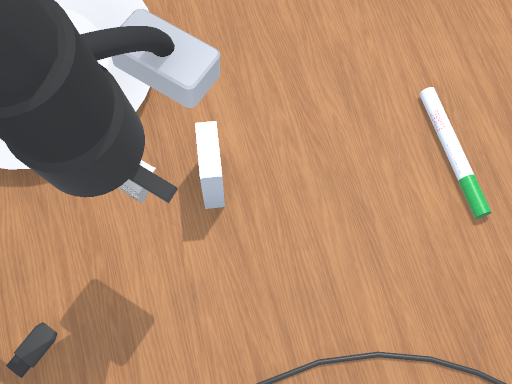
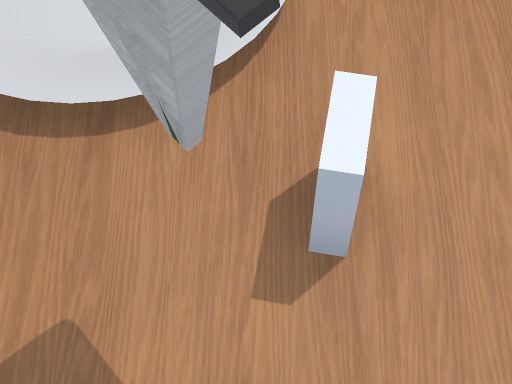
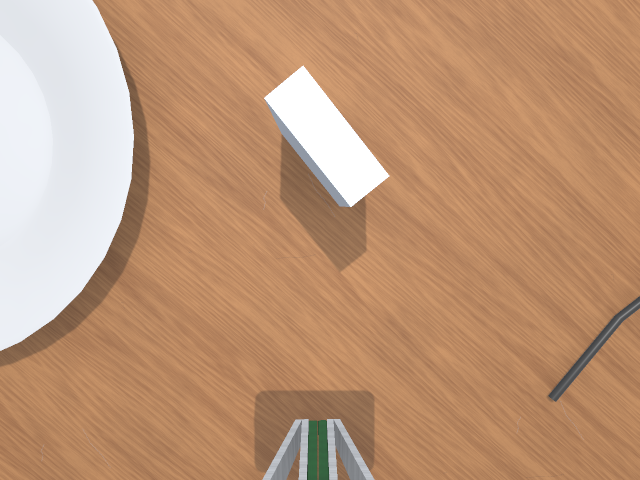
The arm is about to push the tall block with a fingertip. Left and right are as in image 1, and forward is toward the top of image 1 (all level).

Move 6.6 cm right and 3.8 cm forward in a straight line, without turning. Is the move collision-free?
Yes.
